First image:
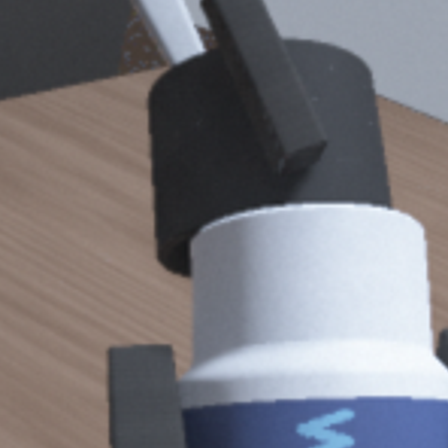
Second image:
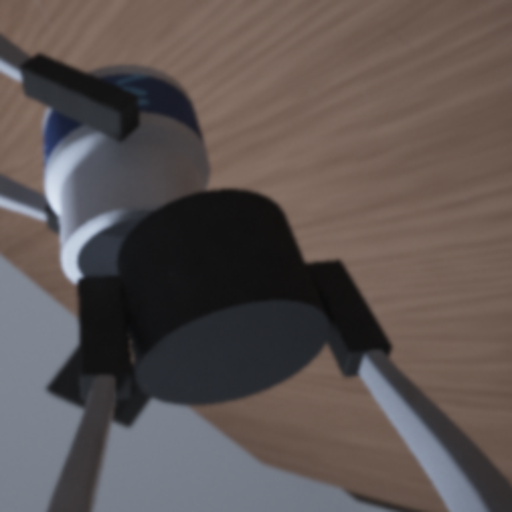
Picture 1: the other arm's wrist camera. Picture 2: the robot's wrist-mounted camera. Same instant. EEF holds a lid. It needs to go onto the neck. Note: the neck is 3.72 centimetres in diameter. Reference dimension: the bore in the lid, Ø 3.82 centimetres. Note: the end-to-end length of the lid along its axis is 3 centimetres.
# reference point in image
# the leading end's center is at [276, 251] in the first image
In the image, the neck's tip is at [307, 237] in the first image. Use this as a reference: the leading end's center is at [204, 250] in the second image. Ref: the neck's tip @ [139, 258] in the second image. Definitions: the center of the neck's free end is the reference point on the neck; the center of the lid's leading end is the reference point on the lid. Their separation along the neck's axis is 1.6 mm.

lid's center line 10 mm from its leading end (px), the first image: [271, 196]
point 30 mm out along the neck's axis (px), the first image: [296, 63]
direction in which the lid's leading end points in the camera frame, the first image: [0.02, 0.93, -0.36]
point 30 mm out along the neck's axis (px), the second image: [154, 370]
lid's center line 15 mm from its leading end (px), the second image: [219, 302]
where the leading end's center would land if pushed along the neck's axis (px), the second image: [203, 245]
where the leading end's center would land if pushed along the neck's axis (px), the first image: [277, 260]
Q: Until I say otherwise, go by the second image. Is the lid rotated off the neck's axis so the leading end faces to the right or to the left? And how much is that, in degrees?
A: 3 degrees left
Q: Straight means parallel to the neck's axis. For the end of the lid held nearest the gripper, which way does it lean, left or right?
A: right
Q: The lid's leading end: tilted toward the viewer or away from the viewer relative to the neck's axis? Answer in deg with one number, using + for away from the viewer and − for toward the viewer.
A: 2
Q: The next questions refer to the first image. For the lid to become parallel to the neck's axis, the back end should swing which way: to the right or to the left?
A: right
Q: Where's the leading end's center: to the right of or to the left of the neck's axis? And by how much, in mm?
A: 5.2 mm left
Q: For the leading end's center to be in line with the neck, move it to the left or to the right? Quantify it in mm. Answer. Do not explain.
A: 5.2 mm right
